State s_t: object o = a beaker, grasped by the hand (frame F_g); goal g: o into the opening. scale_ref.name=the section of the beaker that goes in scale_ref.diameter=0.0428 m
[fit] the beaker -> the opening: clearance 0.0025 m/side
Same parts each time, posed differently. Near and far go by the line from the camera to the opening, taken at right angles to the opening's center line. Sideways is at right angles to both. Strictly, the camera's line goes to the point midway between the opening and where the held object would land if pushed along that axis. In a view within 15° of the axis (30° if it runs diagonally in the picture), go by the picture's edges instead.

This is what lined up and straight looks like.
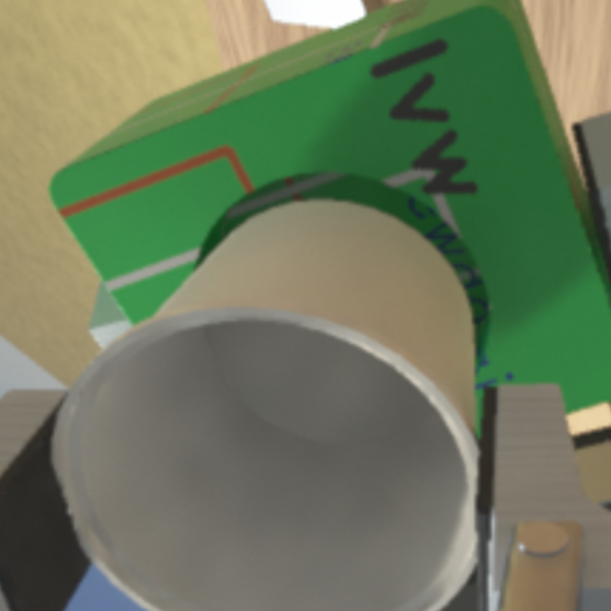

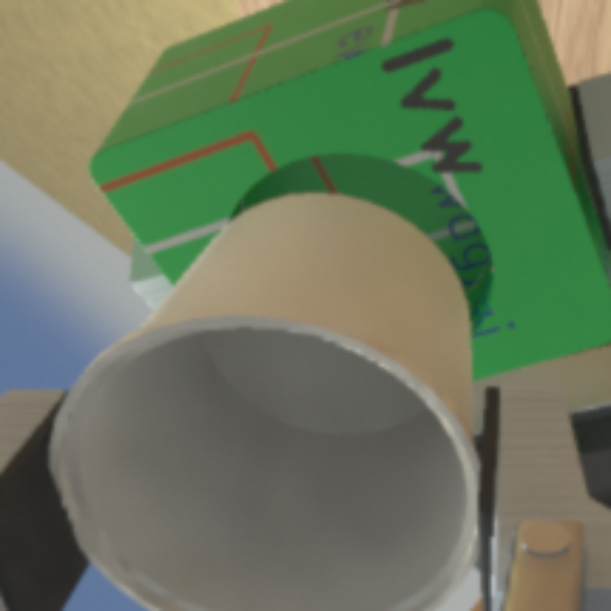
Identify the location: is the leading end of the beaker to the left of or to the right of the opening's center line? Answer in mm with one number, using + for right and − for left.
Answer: -2.7
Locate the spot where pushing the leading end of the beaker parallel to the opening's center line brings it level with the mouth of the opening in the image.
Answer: (351,243)

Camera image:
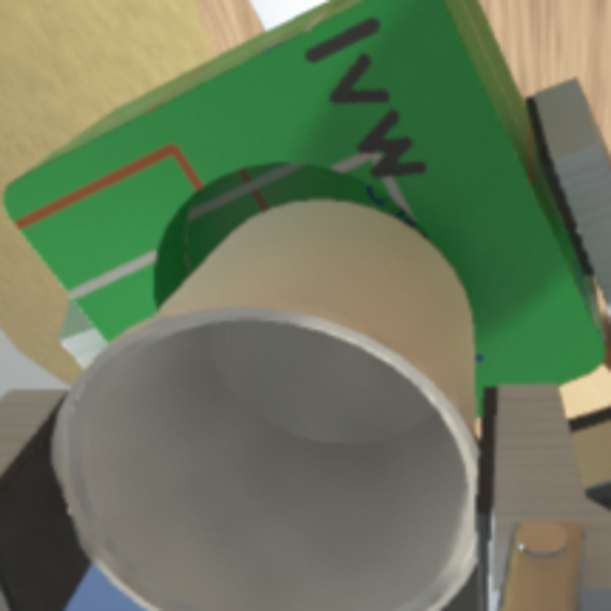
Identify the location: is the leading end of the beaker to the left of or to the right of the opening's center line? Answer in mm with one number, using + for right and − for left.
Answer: 5.8
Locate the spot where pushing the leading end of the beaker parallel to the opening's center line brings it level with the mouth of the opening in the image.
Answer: (342,318)

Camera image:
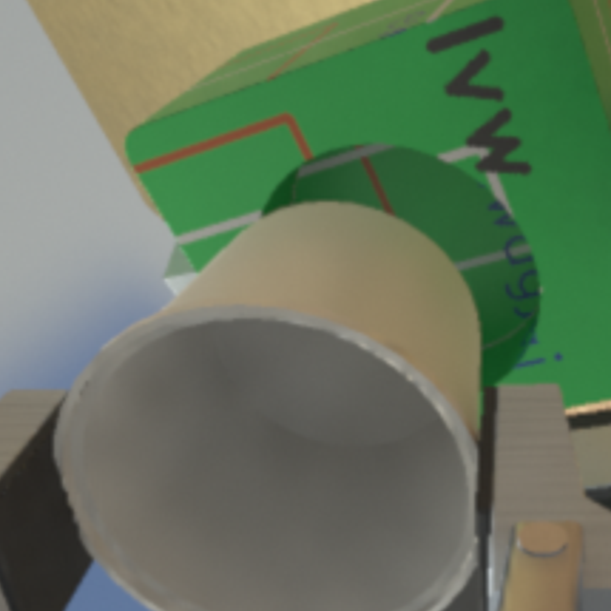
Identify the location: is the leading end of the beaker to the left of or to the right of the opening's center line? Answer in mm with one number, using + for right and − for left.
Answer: -3.3
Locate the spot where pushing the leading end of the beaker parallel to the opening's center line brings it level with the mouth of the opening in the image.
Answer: (363,301)

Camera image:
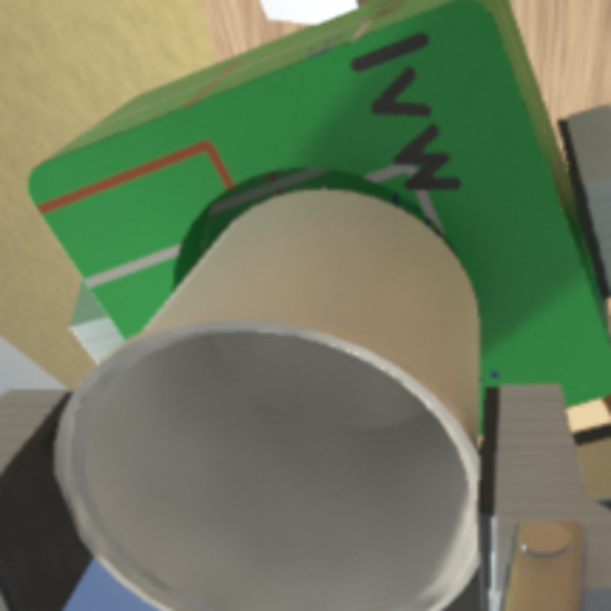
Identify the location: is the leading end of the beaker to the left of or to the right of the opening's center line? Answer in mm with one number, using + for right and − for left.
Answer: 2.6
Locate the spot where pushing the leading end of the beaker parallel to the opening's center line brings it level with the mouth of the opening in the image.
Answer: (345,309)

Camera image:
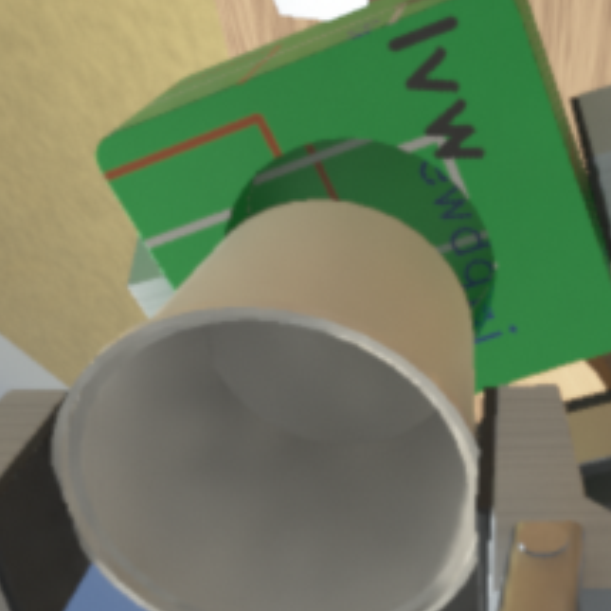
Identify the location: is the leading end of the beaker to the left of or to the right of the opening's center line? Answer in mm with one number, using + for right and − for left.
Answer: -0.5
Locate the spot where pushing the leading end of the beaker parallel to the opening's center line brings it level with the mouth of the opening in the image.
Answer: (357,274)

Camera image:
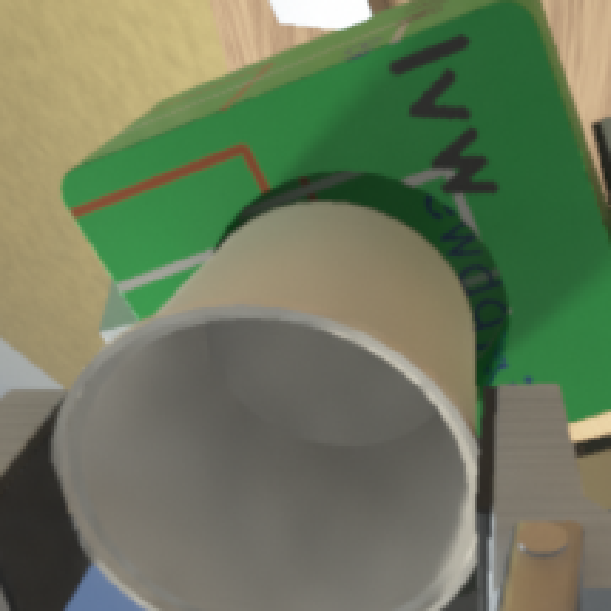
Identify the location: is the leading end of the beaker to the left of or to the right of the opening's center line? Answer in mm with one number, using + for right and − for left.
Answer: -2.3
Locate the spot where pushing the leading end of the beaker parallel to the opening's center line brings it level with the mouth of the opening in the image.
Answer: (340,328)

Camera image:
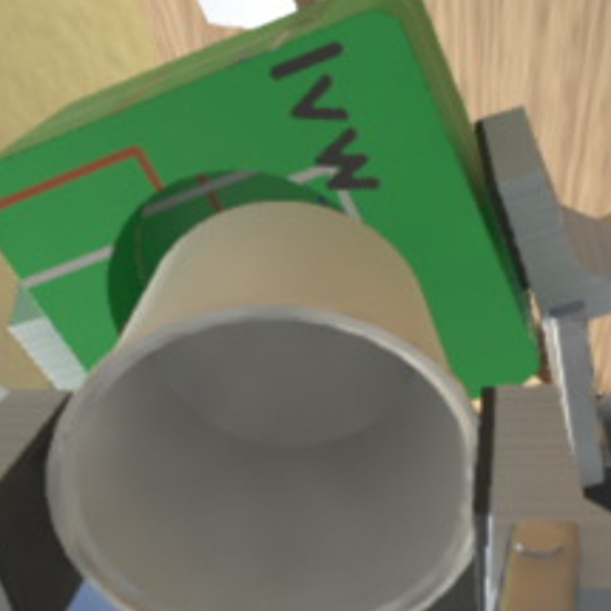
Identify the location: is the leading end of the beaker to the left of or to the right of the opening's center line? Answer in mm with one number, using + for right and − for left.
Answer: 6.5
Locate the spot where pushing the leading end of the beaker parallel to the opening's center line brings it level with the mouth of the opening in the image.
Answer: (303,300)
